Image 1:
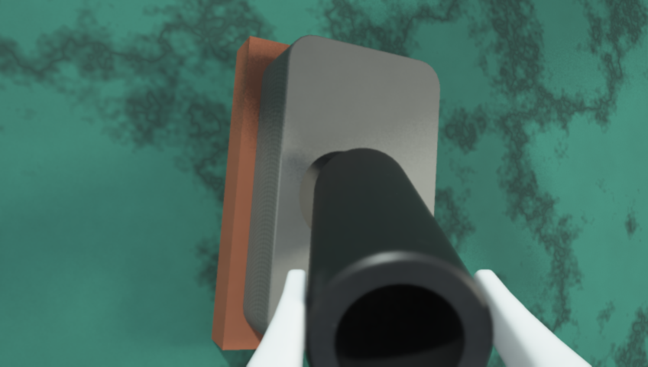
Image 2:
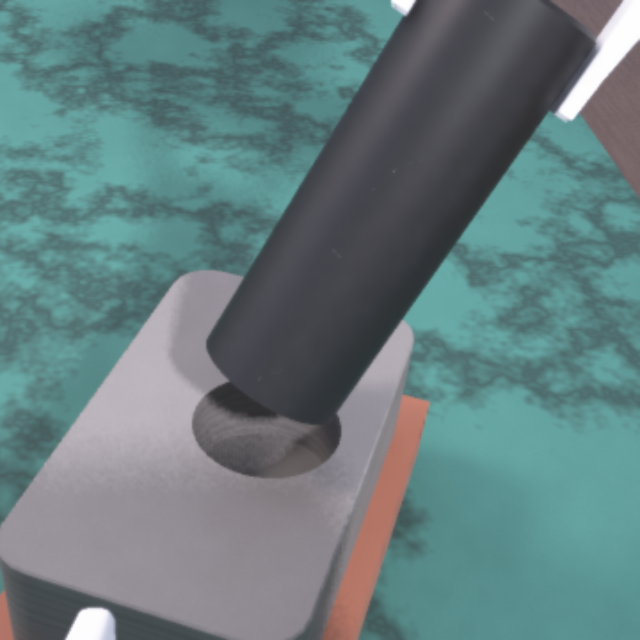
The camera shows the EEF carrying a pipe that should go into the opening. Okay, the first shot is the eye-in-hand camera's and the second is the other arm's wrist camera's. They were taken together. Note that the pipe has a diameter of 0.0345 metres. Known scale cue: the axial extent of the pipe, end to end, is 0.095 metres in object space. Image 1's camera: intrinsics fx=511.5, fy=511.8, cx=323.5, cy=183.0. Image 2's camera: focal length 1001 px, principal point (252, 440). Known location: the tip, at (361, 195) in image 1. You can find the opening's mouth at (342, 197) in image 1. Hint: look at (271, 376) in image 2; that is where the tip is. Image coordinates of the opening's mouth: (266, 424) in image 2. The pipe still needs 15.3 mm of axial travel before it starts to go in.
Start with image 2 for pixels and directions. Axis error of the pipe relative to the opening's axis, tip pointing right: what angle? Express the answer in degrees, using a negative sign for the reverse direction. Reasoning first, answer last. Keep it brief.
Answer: Tip at (271, 376)
50 mm back along its center line: (392, 190)
If it were straight, that would be at (289, 182)
The difference has a component of 107.7 px right
At about 4.92 px/mm, that's 107.7 / 4.92 = 21.9 mm
Its back end leans asin(21.9 / 50) = 26° that way, so its tip points left
=> -26
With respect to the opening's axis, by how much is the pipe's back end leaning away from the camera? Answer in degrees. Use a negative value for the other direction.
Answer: 16
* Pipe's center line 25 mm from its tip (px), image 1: (367, 217)
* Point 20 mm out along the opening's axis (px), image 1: (368, 195)
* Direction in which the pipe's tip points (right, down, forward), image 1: [0.00, -0.26, 0.97]
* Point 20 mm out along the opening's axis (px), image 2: (272, 360)
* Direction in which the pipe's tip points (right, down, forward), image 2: [-0.50, 0.76, 0.42]
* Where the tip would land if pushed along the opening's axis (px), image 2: (266, 425)
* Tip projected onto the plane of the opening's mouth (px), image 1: (343, 196)
